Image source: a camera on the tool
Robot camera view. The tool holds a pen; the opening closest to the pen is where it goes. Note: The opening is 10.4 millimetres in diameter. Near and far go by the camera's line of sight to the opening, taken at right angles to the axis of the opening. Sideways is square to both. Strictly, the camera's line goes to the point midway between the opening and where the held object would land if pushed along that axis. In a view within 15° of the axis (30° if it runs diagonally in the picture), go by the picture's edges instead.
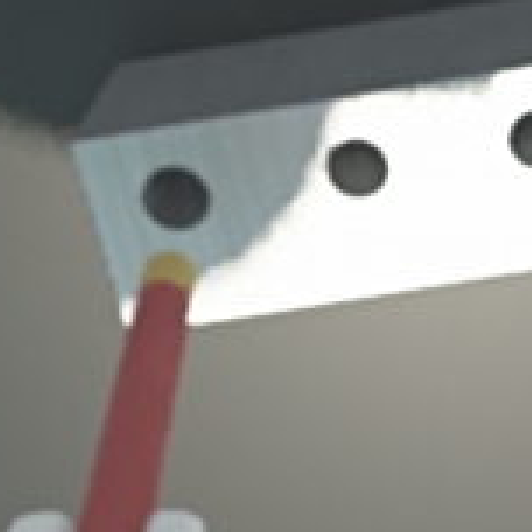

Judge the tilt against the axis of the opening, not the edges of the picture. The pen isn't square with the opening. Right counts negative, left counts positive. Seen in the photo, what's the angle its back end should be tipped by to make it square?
3.0°

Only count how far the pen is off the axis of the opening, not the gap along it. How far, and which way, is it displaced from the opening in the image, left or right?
2.8 mm right

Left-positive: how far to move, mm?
2.8 mm

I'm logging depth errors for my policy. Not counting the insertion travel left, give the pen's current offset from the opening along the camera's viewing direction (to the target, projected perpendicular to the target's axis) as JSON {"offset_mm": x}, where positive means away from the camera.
{"offset_mm": 2.4}

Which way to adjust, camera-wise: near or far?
Near.
